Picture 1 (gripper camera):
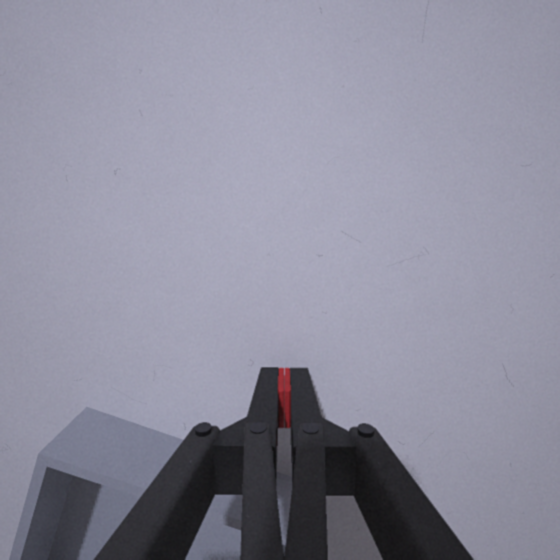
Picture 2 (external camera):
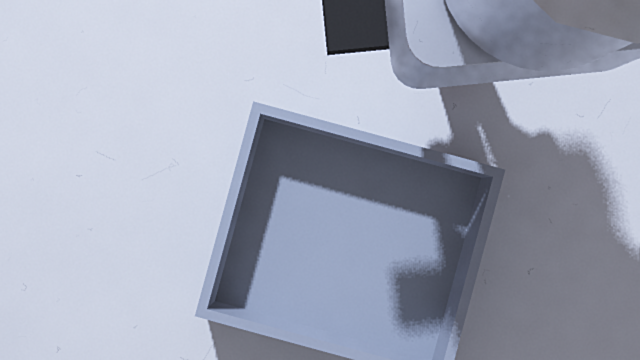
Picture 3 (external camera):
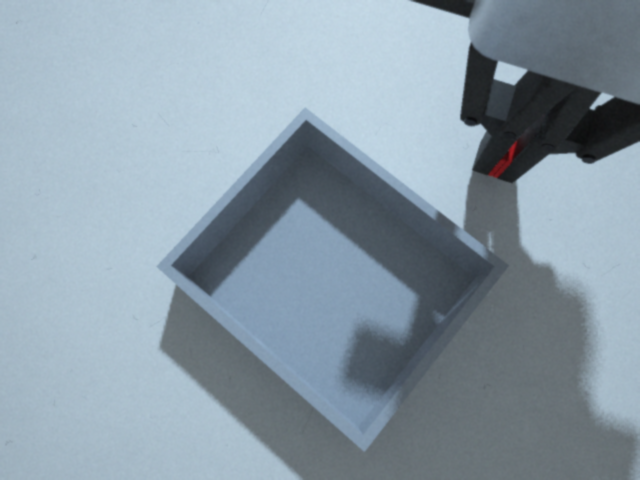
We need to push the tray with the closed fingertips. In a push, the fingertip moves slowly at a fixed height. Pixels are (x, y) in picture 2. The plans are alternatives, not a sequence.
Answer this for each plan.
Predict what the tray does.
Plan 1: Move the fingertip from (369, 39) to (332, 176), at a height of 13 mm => It slides, and turns counterclockwise by about 15° (seen from above).
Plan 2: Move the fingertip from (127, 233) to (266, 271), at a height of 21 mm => It slides, and turns counterclockwise by about 15° (seen from above).
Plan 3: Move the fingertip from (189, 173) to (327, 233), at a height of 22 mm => It slides along with almost no turn.
